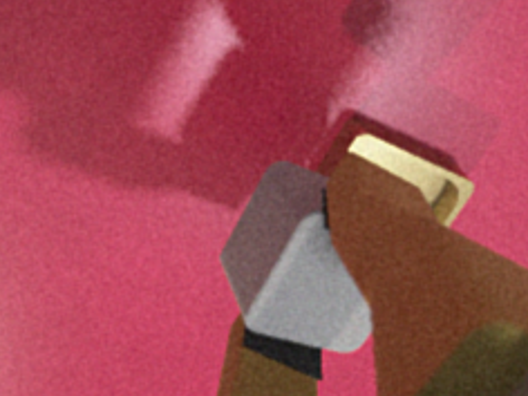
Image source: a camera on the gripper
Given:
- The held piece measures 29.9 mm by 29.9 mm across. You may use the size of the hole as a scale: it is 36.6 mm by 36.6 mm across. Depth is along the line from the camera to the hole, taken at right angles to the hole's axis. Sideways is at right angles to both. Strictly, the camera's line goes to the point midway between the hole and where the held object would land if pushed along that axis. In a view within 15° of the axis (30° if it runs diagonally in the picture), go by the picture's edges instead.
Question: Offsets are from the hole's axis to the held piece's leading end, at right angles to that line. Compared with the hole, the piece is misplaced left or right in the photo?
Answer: Left

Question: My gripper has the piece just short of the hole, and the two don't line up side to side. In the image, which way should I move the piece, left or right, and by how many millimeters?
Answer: Right, 21.1 mm

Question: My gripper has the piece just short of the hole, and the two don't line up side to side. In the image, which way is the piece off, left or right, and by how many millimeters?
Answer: Left, 21.1 mm

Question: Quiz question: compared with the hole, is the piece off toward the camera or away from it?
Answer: Toward it

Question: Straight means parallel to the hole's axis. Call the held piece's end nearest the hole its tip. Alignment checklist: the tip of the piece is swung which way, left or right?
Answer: left

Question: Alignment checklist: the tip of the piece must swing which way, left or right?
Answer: right

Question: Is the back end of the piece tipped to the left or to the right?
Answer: right
